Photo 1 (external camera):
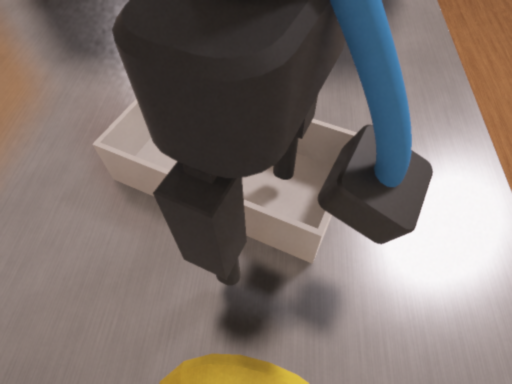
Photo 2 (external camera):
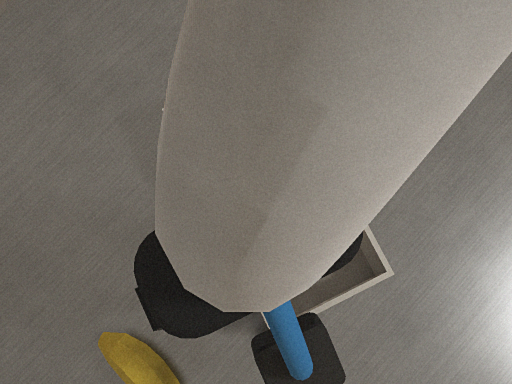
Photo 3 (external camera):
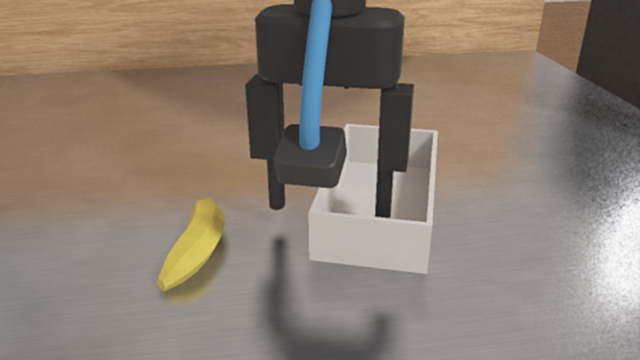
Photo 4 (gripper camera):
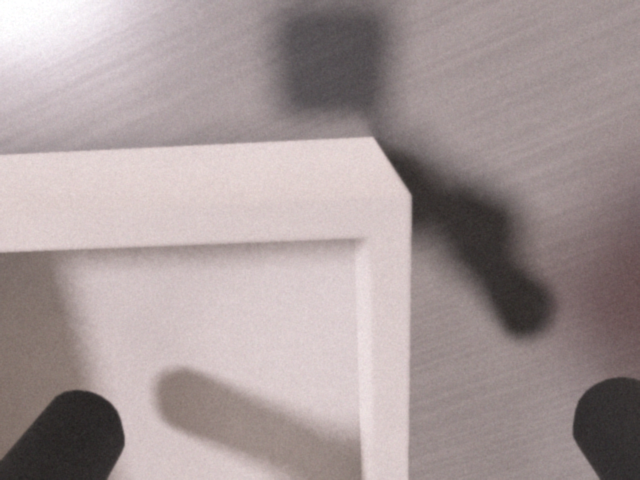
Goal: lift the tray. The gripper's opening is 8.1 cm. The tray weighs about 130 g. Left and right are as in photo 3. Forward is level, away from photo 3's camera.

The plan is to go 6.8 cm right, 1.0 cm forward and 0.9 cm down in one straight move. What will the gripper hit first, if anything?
The tray
